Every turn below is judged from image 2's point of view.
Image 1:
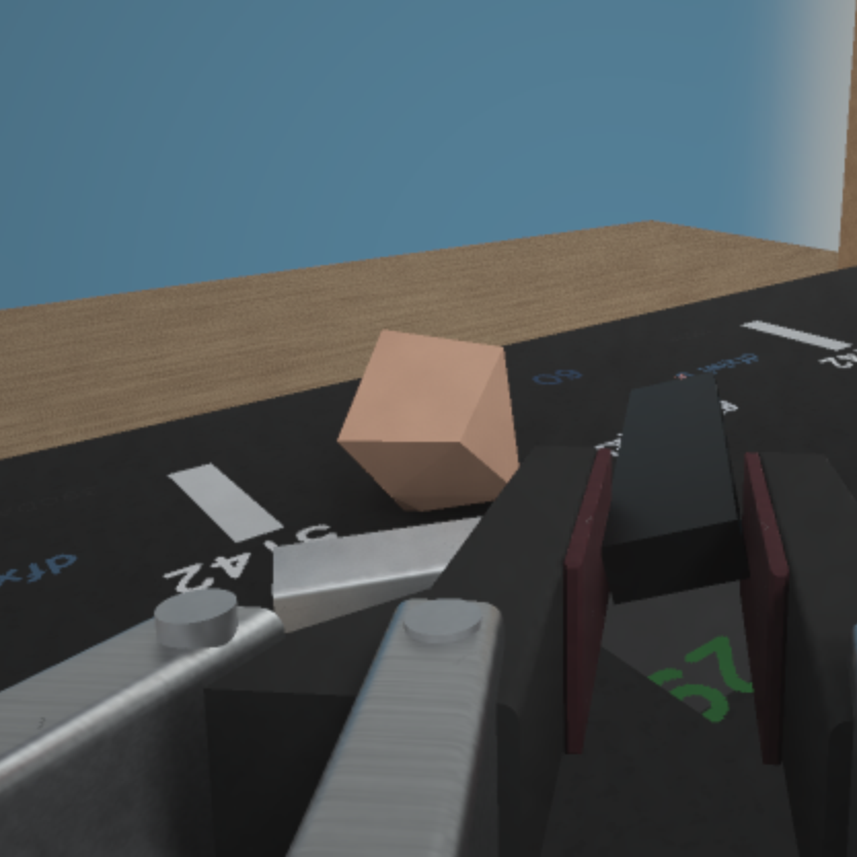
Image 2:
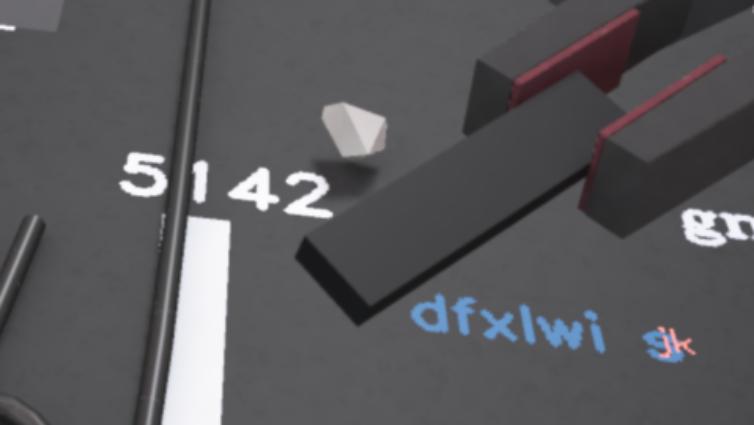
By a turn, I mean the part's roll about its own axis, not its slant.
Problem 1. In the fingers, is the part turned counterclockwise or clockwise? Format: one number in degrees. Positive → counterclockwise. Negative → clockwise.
-14
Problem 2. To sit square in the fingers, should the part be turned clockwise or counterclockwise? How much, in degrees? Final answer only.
14° counterclockwise
